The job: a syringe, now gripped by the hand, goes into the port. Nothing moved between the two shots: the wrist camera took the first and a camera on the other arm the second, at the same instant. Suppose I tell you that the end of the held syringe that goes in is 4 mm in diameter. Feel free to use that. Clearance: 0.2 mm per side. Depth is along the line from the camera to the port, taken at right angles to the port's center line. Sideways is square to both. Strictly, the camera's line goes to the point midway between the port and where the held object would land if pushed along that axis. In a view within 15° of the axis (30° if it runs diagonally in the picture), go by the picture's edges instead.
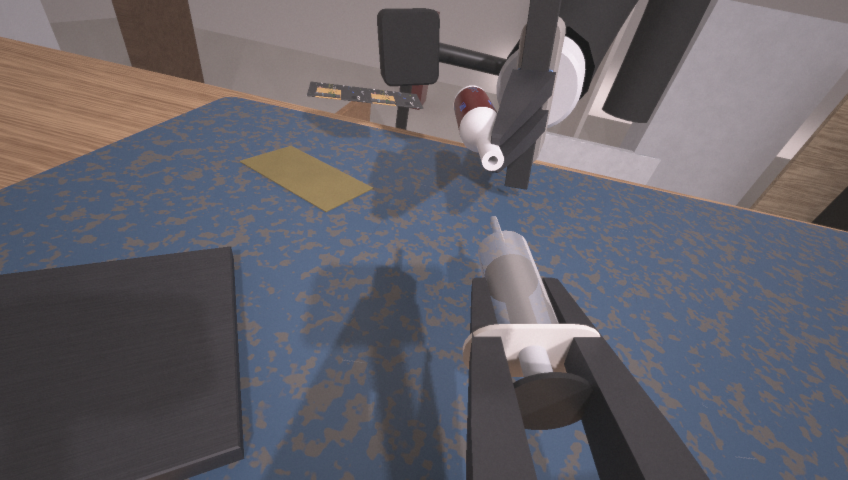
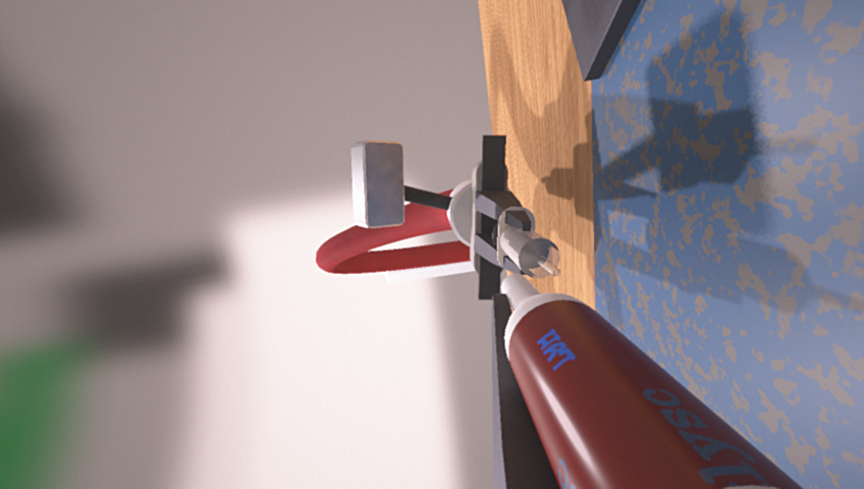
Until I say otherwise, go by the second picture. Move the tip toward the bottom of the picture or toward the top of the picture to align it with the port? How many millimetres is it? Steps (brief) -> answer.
Tip at (556, 272), port at (515, 286)
Gap along the axis ≈ 16.9 mm
Pushed straight in, it lands at (573, 286)
Its miss has a component of 0.7 px toward the top of the picture
Scale that way ≈ 2.73 px/mm
Offset = 0.7 / 2.73 = 0.3 mm
Final answer: 0.3 mm down

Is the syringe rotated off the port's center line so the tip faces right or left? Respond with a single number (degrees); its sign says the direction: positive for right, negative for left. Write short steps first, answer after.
Tip at (556, 272)
50 mm back along its center line: (524, 246)
If it were straight, that would be at (524, 246)
The difference has a component of 0.0 px right
At about 1.88 px/mm, that's 0.0 / 1.88 = 0.0 mm
Its back end leans asin(0.0 / 50) = 0° that way
Final answer: 0

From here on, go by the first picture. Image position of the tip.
(493, 218)

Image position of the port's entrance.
(493, 160)

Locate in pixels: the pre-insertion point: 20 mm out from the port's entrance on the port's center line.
(500, 180)

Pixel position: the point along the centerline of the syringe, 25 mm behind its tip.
(503, 253)

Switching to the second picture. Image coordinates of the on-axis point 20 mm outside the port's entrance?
(504, 271)

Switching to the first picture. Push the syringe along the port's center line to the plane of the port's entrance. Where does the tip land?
(487, 200)
